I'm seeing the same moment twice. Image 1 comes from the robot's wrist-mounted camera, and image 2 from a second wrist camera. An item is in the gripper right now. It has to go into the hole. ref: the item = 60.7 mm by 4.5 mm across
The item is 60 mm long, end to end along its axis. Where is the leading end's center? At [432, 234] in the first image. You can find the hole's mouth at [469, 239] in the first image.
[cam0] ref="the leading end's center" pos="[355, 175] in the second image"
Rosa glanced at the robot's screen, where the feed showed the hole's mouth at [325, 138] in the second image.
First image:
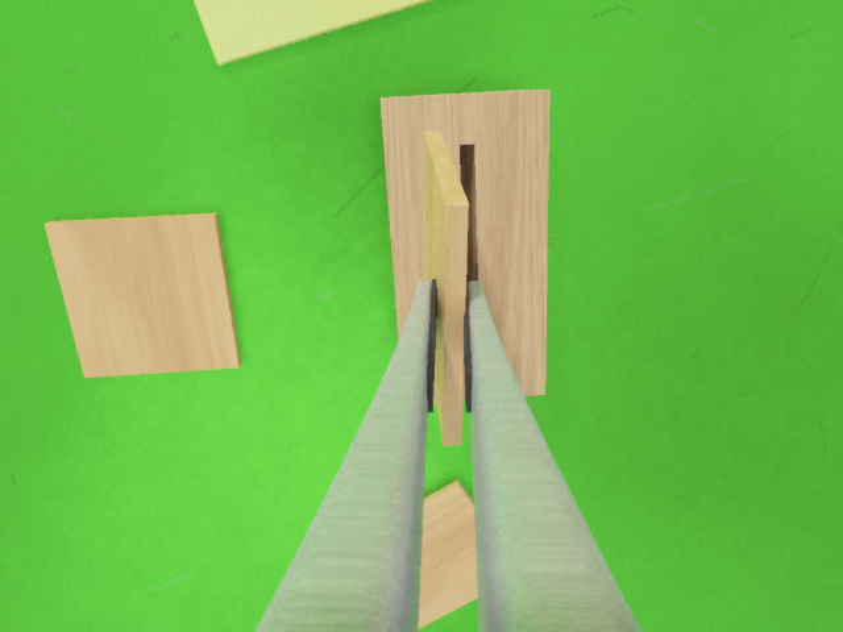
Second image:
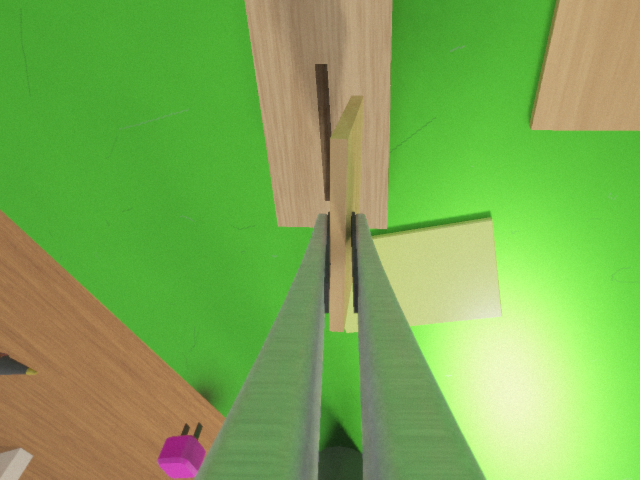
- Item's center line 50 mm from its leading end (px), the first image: [449, 316]
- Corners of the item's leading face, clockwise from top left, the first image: [423, 130], [440, 130], [439, 321], [425, 322]
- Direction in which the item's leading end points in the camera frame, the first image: [-0.08, -0.50, 0.86]
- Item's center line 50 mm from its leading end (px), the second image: [341, 230]
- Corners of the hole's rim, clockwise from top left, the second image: [314, 64], [327, 63], [335, 201], [324, 201]
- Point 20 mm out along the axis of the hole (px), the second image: [319, 161]
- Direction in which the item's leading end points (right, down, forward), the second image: [0.13, -0.46, 0.88]
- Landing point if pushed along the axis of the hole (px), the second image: [358, 153]
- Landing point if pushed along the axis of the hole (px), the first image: [428, 221]

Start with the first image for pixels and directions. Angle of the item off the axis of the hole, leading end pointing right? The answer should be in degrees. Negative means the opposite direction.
-1

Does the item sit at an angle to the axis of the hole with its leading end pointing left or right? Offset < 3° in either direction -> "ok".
ok

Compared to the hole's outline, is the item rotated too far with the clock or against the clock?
with

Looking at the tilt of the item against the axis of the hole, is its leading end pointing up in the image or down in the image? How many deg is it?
Up, 10°

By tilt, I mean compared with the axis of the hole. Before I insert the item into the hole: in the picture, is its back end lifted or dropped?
Dropped

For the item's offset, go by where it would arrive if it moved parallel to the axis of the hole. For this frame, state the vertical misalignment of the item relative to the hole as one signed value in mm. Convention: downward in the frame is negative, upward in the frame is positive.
+6.2 mm
